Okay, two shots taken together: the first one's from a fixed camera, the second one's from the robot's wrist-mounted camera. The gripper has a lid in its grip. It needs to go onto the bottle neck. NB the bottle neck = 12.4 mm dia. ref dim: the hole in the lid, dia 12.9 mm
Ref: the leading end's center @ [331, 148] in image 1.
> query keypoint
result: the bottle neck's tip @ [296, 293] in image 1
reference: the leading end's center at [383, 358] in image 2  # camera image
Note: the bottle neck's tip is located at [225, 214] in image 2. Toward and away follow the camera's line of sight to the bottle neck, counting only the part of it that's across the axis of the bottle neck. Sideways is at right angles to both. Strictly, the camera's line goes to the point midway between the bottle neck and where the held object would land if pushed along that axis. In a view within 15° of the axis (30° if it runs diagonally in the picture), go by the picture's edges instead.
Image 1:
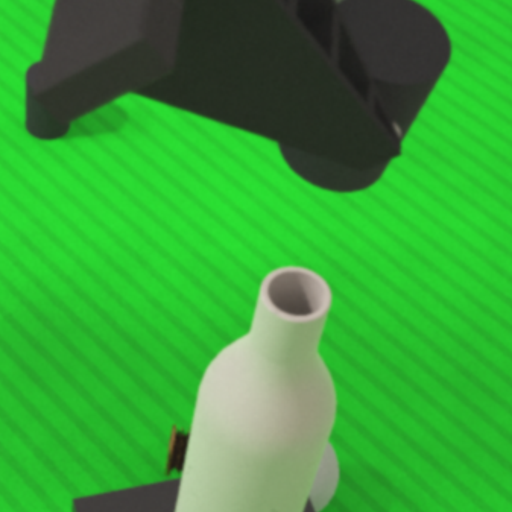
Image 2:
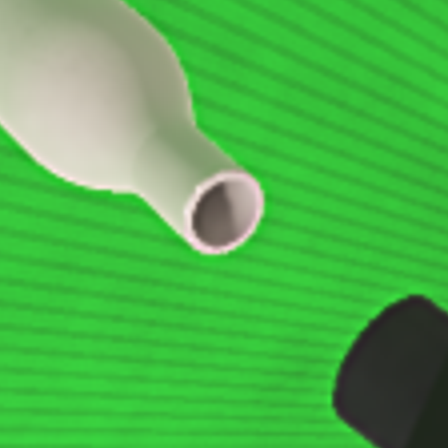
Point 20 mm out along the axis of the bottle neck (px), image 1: [316, 218]
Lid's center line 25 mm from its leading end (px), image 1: [389, 37]
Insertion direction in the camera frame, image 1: [0.01, 0.60, 0.80]
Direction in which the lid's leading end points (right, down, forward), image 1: [-0.12, 0.52, 0.84]
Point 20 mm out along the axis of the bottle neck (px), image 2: [311, 293]
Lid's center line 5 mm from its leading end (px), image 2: [415, 382]
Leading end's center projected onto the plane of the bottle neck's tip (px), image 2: [221, 208]
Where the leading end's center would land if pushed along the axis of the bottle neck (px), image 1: [294, 288]

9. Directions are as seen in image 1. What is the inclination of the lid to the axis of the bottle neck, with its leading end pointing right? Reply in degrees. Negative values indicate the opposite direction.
-9

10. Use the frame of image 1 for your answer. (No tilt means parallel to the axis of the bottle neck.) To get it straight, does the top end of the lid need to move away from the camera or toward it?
Away

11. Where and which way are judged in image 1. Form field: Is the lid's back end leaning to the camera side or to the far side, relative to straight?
The back end leans 3° to the camera side.

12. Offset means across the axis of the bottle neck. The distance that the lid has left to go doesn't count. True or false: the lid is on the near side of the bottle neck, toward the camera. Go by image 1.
False

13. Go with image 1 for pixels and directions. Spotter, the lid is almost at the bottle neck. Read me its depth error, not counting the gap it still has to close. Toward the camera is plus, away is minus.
-1.0 mm
